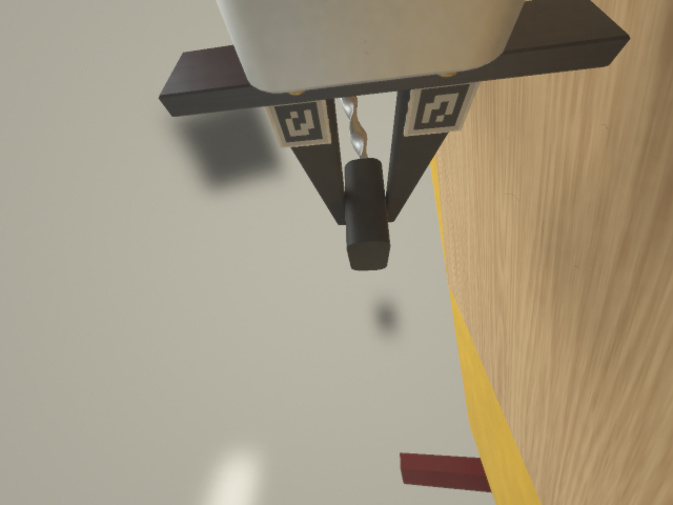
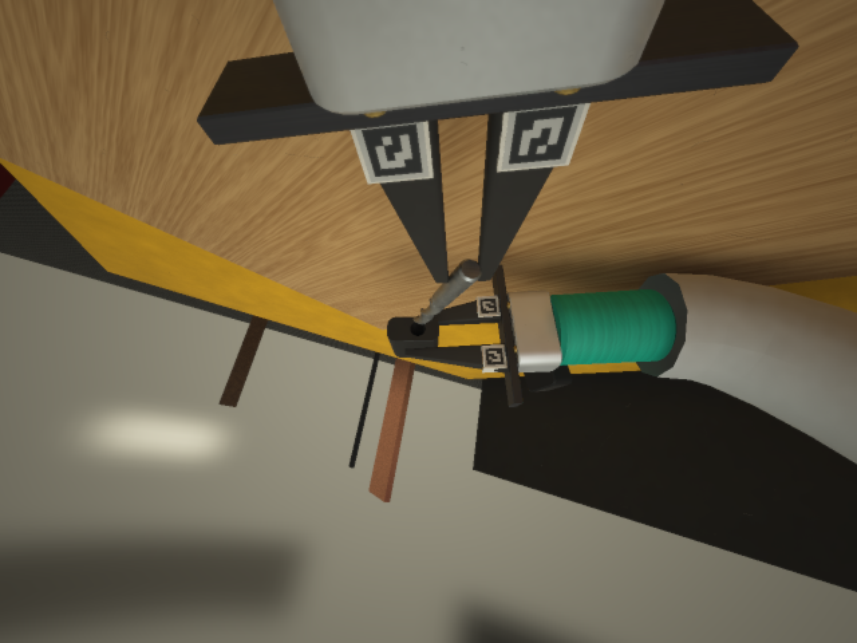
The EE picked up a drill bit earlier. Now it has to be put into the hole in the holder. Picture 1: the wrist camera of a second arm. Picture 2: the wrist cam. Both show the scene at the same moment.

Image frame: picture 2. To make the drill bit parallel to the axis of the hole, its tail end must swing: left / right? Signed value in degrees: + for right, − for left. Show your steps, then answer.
Leading end at (419, 320)
50 mm back along its center line: (438, 301)
If it were straight, that would be at (416, 285)
The difference has a component of 20.6 px right
At about 1.88 px/mm, that's 20.6 / 1.88 = 11.0 mm
Its tail end leans asin(11.0 / 50) = 13° that way, so its leading end points left
=> -13
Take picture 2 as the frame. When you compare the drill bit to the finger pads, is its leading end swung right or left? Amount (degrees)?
19° left
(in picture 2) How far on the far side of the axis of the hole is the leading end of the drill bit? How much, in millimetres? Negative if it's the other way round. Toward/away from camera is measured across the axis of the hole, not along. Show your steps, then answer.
Picture 2: leading end at (419, 320), hole at (417, 328)
Picture 1: leading end at (364, 158), hole at (363, 178)
Let g be the gap along the axis, d the offset away from picture 2's camera, and s the offset to the right in picture 2
s ≈ 1.6 mm
In picture 2 it looks 5.2 mm out along the axis: 0.35 g + 0.94 d - 0.01 s = 5.2
In picture 1 it looks 10.7 mm out along the axis: 0.78 g - 0.07 d + 0.63 s = 10.7
Solving: g = 12.5 mm, d = 0.9 mm
=> 0.9
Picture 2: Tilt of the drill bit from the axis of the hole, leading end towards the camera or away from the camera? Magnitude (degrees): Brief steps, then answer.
Leading end at (419, 320)
50 mm back along its center line: (438, 301)
If it were straight, that would be at (416, 285)
The difference has a component of 16.1 px towards the camera
At about 1.69 px/mm, that's 16.1 / 1.69 = 9.5 mm
Its tail end leans asin(9.5 / 50) = 11° that way, so its leading end points away from the camera
=> 11° away
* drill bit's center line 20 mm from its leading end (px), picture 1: (356, 126)
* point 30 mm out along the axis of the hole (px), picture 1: (360, 137)
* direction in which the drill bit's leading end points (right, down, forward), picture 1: [0.20, 0.96, -0.19]
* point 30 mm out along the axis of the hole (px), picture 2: (416, 312)
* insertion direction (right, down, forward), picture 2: [0.03, 0.39, 0.92]
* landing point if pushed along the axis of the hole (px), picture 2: (419, 327)
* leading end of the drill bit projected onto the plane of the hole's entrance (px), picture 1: (365, 176)
